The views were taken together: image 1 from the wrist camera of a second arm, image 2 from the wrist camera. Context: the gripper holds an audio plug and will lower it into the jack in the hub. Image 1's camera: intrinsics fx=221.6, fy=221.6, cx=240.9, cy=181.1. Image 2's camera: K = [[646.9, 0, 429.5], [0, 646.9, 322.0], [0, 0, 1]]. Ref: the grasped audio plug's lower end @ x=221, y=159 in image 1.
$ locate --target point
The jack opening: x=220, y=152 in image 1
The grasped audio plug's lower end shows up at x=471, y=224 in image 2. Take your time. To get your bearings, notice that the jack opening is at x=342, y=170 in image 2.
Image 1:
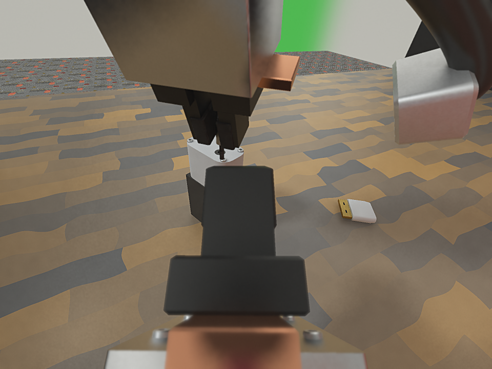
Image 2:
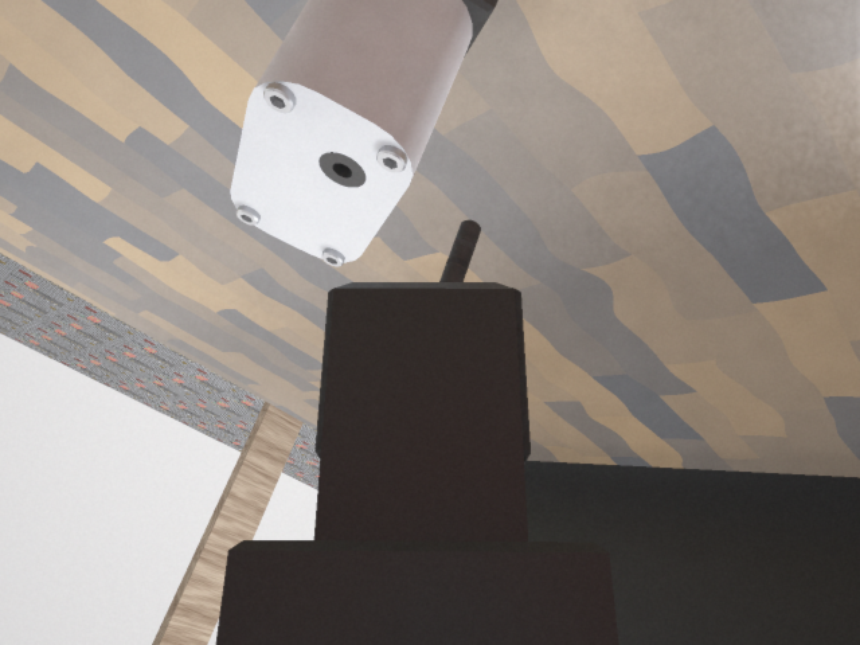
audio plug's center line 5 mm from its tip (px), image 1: x=221, y=153
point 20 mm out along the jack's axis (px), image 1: x=219, y=132
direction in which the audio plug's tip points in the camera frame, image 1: [-0.04, 0.78, 0.63]
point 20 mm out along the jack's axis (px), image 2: x=302, y=251
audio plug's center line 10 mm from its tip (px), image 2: x=453, y=275
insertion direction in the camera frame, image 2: [0.31, -0.85, 0.43]
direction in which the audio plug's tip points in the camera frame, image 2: [0.31, -0.86, 0.41]
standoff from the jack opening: 15 mm
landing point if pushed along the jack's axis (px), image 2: x=496, y=157
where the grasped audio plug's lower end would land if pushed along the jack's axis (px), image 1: x=221, y=174
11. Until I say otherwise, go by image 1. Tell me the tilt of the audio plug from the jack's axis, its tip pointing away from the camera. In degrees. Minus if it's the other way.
0
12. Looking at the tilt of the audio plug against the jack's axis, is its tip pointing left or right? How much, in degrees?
1° right
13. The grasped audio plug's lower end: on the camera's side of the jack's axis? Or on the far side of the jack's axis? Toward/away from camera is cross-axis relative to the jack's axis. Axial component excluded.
camera's side
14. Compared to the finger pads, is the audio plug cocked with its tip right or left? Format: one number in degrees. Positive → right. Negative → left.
0
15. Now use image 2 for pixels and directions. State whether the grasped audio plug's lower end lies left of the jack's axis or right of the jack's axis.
right
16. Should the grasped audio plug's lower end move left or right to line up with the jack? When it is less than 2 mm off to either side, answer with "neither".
left
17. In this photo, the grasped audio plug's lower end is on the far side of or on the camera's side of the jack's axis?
camera's side
